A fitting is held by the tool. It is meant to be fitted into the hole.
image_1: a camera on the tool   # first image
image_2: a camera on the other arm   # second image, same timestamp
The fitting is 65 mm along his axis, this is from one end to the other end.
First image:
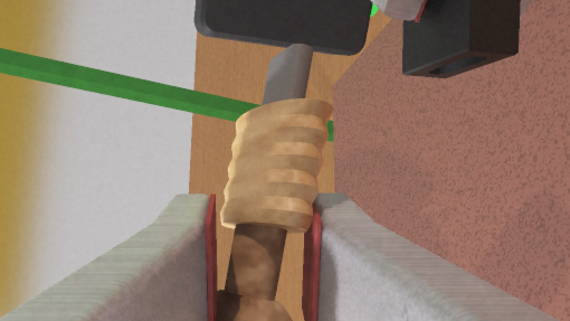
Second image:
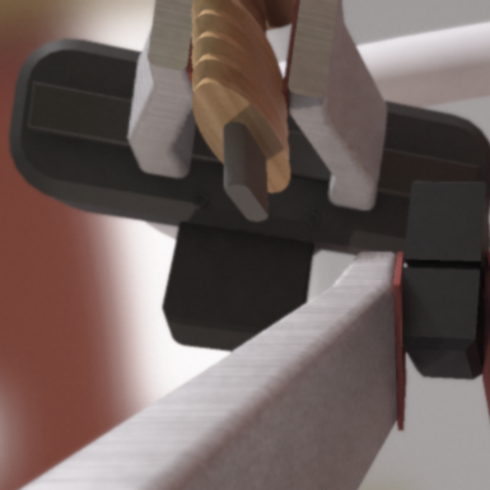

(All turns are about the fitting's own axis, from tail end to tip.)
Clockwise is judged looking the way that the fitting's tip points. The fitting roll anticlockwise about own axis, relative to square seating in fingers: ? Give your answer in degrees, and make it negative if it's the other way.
-20
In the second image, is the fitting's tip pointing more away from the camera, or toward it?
Toward
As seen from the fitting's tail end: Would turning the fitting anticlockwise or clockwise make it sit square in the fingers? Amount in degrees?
Anticlockwise, 20°
